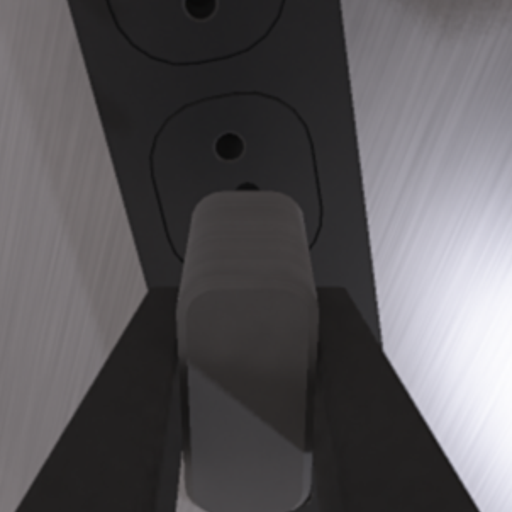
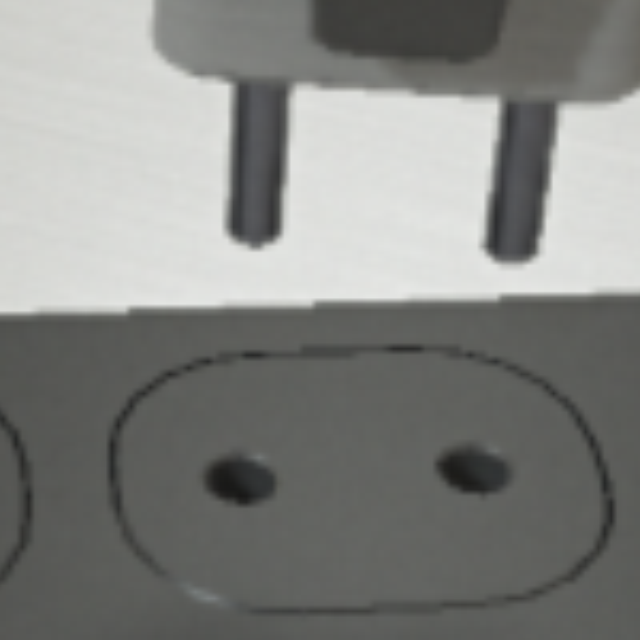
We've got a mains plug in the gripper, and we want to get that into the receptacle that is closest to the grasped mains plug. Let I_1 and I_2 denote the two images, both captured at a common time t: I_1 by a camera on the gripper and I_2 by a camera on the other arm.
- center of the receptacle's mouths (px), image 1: [238, 191]
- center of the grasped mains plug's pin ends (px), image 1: [247, 245]
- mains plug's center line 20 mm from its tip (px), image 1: [247, 312]
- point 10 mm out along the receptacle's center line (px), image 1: [242, 213]
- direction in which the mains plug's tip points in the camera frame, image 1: [0.00, -0.39, 0.92]
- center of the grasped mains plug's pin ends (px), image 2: [381, 245]
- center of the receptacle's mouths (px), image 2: [359, 473]
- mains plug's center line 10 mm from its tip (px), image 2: [393, 123]
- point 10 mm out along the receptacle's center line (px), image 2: [370, 375]
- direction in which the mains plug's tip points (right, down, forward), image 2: [-0.04, 0.77, 0.64]
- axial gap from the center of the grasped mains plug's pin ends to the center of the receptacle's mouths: 22.2 mm
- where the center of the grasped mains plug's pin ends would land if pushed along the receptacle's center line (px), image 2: [356, 473]
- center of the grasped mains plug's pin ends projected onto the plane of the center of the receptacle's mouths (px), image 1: [238, 192]

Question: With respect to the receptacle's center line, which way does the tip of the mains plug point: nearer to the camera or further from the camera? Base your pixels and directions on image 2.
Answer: nearer

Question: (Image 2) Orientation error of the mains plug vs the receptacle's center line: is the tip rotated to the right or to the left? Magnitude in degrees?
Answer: 0 degrees

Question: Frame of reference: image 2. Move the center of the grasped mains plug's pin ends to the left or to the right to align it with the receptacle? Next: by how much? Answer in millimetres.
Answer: 0.2 mm right

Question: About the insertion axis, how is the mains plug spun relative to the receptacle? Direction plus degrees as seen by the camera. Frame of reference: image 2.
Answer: CW 10°

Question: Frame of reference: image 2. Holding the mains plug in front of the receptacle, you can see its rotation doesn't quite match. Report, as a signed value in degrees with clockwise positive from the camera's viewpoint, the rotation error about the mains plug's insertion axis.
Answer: +10 degrees
